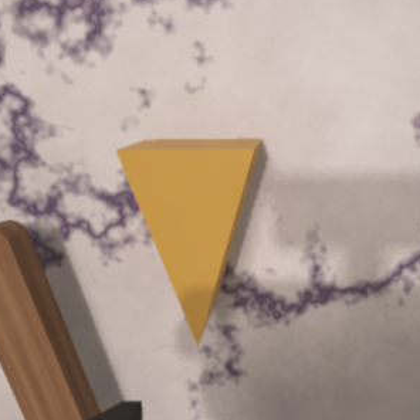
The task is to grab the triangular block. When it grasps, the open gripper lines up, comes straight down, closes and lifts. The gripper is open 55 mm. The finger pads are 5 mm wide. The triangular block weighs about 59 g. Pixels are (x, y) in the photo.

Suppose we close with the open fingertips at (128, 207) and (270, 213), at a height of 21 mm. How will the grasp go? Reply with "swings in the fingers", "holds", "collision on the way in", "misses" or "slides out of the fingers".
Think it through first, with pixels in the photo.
Way in: clear.
The fingers overlap it by 15 mm from their tips.
Width at the pads: 33 mm
Once gripped, the pads press on it about 20° from head-on.
Weight: about 59 g
Center of mass: (199, 208), 1 mm horizontally from the middle of where it's gripped
The pads can hold that.
Answer: holds
